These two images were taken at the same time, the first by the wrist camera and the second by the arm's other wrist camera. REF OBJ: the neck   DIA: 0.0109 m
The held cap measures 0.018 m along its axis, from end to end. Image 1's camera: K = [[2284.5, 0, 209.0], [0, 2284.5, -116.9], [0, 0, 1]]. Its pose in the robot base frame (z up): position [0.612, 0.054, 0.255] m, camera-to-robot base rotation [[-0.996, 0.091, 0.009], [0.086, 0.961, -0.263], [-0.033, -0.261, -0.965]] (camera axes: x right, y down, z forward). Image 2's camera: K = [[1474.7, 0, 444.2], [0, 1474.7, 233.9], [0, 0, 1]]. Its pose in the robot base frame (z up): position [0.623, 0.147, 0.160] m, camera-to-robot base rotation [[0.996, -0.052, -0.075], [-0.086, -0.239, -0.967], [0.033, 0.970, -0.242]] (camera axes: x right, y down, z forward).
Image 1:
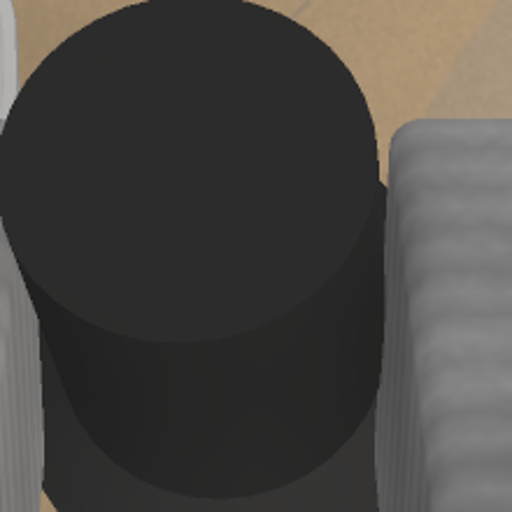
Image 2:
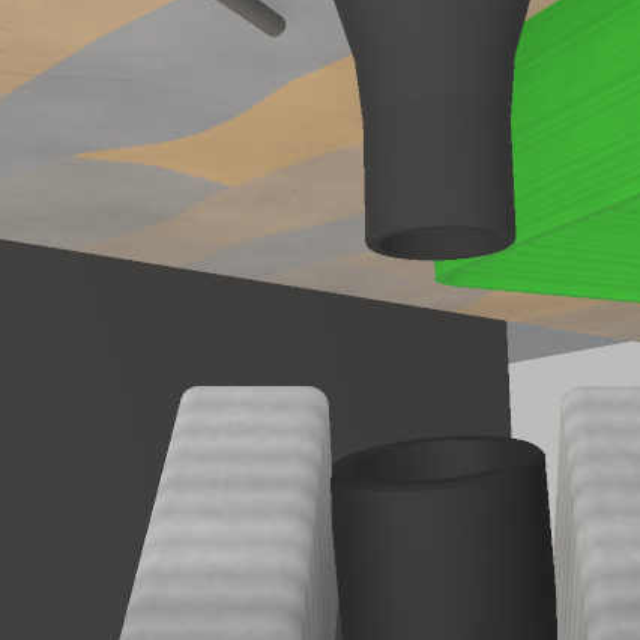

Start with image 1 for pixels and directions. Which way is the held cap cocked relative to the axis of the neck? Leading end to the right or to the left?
Right

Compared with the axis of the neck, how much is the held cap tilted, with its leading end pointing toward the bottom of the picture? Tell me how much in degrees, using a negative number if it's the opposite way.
18

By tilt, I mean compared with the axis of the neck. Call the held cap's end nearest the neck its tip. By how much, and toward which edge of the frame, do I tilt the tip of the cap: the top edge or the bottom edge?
18° toward the top edge

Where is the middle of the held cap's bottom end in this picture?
[223, 339]

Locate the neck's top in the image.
[214, 304]

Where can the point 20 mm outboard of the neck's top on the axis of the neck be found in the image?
[200, 267]

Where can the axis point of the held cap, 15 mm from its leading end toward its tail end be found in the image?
[192, 196]

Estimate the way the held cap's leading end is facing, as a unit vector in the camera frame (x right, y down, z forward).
[0.08, 0.55, 0.83]

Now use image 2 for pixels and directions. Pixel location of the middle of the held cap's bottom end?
[435, 459]

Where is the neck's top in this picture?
[440, 244]

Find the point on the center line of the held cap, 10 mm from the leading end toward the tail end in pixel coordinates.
[448, 602]

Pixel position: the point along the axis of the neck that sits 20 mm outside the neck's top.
[450, 525]

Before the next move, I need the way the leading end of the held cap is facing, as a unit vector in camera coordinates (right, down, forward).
[-0.08, -0.99, -0.07]

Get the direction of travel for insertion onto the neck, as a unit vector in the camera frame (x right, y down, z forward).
[-0.03, -0.97, 0.24]

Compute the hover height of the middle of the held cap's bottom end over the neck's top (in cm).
1.57 cm

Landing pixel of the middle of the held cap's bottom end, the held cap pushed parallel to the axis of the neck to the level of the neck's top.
[428, 235]

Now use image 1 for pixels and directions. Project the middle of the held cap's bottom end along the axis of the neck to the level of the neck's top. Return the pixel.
[231, 360]
